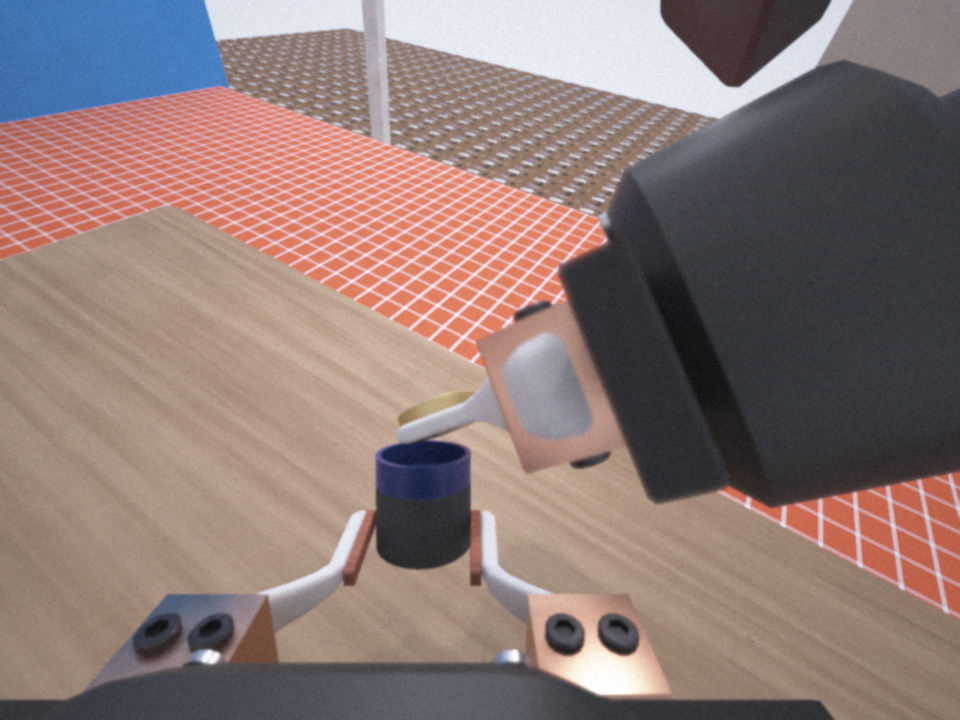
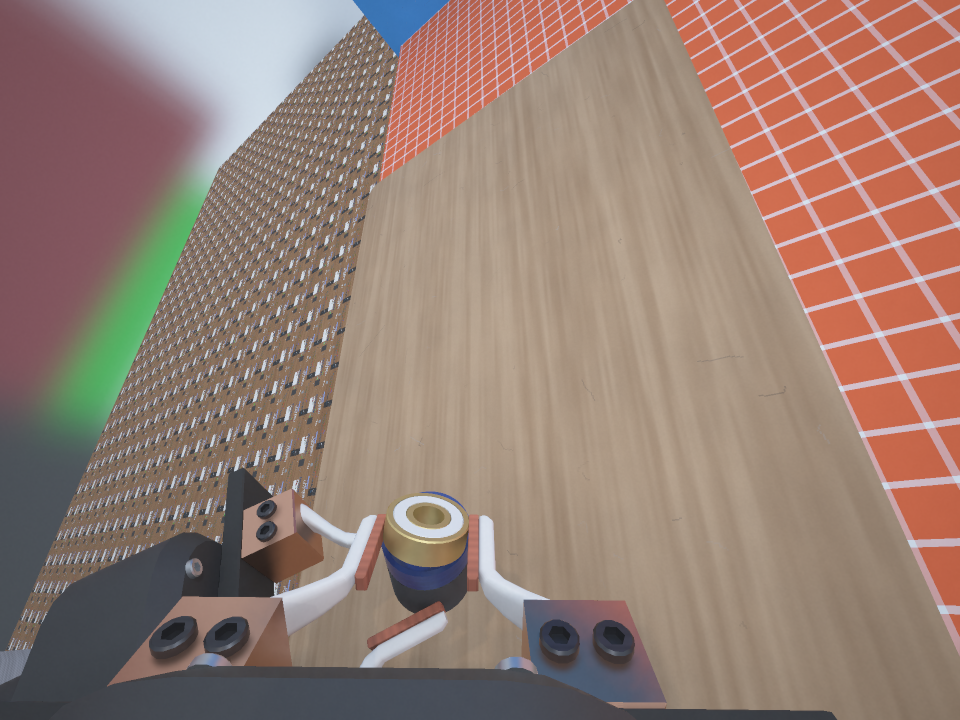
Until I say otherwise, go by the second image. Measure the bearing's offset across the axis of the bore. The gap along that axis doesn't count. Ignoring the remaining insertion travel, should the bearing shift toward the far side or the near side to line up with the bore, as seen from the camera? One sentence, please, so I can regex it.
It should shift toward the far side.

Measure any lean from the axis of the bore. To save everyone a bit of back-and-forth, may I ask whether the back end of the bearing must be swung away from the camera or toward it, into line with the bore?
Toward

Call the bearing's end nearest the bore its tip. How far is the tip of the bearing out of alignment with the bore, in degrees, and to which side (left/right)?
16 degrees, left
